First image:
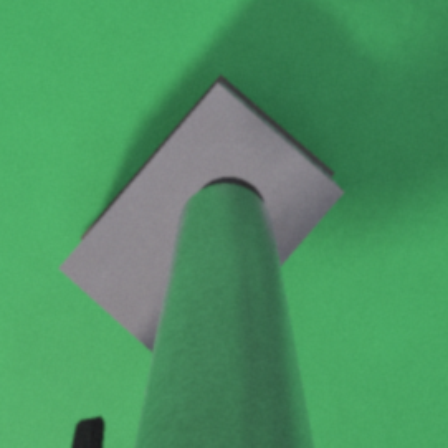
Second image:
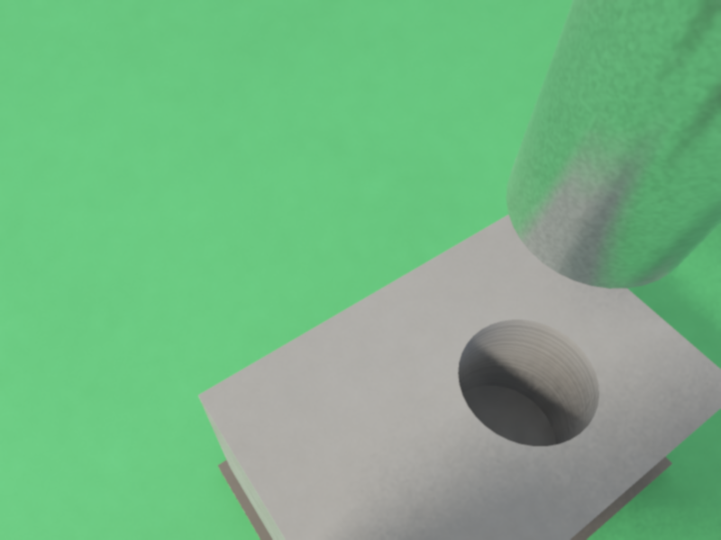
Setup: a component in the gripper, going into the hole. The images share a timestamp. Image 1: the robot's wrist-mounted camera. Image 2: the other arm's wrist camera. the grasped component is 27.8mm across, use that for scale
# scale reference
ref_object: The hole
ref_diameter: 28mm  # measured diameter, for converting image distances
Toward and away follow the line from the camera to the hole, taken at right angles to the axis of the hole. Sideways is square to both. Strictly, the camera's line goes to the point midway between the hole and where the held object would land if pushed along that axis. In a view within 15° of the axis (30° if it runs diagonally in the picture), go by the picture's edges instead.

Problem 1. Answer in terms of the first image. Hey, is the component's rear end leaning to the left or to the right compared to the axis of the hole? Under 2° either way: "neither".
neither
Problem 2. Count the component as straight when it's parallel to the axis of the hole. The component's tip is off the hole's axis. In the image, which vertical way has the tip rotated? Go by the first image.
Up
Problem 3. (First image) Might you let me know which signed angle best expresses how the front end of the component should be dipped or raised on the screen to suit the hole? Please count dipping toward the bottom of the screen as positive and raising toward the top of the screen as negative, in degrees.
+10°
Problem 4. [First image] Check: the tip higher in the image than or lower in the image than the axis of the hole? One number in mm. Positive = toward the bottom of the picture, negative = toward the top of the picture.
-6.2
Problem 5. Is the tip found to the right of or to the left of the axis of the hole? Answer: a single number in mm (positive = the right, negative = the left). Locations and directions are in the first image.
-0.3
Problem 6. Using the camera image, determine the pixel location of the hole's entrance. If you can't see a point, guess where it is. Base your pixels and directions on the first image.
(228, 215)
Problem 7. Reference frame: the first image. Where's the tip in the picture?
(225, 229)
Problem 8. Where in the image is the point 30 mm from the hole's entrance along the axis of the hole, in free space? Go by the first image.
(227, 237)
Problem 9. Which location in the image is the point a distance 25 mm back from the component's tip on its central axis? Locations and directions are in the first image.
(224, 272)
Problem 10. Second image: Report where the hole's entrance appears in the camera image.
(528, 378)
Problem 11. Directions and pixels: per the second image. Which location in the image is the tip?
(600, 203)
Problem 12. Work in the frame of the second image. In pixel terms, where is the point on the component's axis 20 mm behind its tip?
(657, 113)
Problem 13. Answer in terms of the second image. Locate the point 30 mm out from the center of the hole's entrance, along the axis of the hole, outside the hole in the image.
(571, 294)
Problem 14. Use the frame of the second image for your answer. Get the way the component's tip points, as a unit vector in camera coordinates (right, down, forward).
[0.00, 0.44, 0.90]
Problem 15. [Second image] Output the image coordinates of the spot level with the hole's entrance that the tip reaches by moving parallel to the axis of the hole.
(529, 352)
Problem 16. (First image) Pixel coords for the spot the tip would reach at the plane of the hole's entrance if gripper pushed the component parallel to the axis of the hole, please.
(228, 198)
